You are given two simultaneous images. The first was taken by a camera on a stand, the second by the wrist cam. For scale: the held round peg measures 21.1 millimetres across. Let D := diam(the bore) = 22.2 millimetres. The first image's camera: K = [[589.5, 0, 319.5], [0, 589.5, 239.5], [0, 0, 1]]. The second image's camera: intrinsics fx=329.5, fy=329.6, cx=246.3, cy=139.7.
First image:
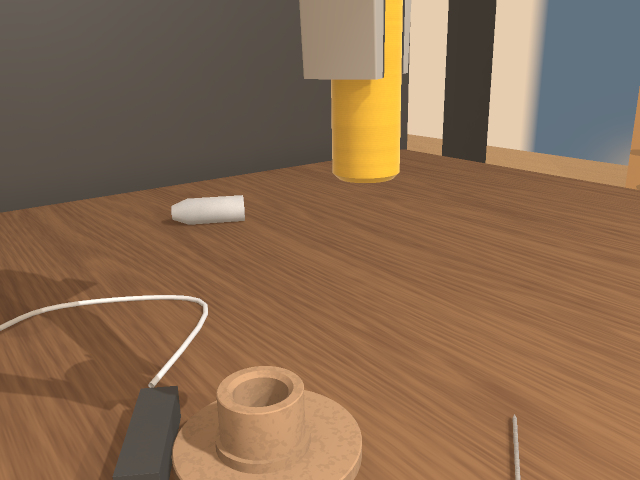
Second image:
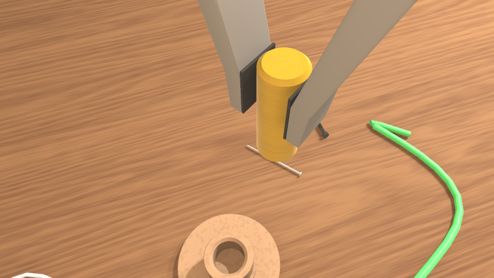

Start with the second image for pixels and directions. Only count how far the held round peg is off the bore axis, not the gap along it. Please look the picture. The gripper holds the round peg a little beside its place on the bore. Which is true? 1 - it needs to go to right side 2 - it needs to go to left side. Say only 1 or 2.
2
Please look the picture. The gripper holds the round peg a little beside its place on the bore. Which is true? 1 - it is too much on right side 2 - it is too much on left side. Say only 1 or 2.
1
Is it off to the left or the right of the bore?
right
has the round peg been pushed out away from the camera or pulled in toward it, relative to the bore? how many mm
pushed out away from the camera, 31.3 mm
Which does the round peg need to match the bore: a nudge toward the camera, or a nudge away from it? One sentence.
It needs a nudge toward the camera.
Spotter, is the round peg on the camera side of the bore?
No
